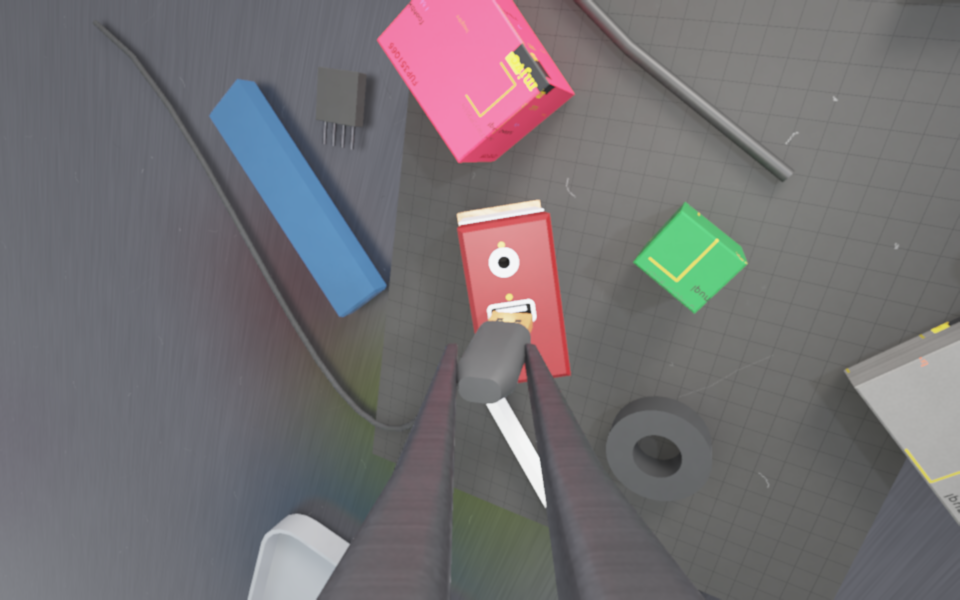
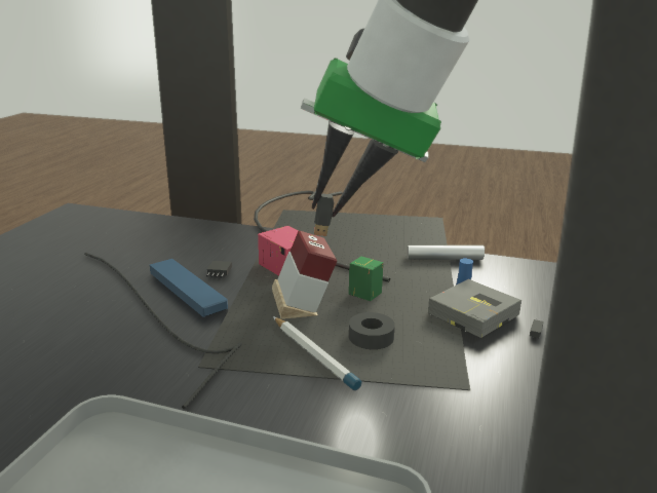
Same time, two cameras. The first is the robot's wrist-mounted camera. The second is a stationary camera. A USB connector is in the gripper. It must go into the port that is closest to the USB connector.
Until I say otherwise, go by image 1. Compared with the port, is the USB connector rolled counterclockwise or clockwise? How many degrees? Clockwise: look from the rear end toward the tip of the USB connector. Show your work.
Across its tip, its midline runs from x=493, y=317 to x=532, y=320
Matched to the port, that would run from x=493, y=320 to x=532, y=317
So it's rolled about 10° clockwise
Answer: clockwise, 10 degrees

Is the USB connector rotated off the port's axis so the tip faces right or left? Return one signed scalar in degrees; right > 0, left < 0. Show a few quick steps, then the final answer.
Tip at x=512, y=319
30 mm back along its center line: x=489, y=368
If it were straight, that would be at x=518, y=348
The difference has a component of 28.7 px left
At about 4.1 px/mm, that's 28.7 / 4.1 = 7.0 mm
Its rear end leans asin(7.0 / 30) = 13° that way, so its tip points right
Answer: 13

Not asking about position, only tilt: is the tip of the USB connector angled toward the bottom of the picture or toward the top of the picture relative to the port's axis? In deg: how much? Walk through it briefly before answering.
Tip at x=512, y=319
30 mm back along its center line: x=489, y=368
If it were straight, that would be at x=518, y=348
The difference has a component of 22.2 px toward the bottom of the picture
At about 3.91 px/mm, that's 22.2 / 3.91 = 5.7 mm
Its rear end leans asin(5.7 / 30) = 11° that way, so its tip points toward the top of the picture
Answer: up, 11 degrees
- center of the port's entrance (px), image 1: x=511, y=313
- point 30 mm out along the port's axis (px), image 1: x=517, y=339
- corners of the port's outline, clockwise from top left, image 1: x=490, y=308, x=530, y=302, x=532, y=318, x=493, y=324
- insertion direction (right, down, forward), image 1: [0.03, -0.22, 0.97]
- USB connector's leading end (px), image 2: x=320, y=234
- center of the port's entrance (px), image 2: x=316, y=244
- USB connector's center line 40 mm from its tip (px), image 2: x=326, y=195
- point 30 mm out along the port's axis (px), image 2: x=328, y=215
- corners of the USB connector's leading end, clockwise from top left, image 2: x=313, y=232, x=326, y=234, x=326, y=236, x=313, y=234
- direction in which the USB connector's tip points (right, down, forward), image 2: [-0.14, 0.85, 0.50]
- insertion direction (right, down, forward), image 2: [-0.37, 0.88, 0.30]
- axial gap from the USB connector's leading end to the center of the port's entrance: 10.4 mm
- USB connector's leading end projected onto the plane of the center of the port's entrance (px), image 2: x=316, y=244
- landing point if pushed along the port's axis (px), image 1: x=511, y=311

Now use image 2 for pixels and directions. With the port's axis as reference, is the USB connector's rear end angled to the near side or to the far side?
near side

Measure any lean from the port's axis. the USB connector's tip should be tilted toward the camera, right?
yes
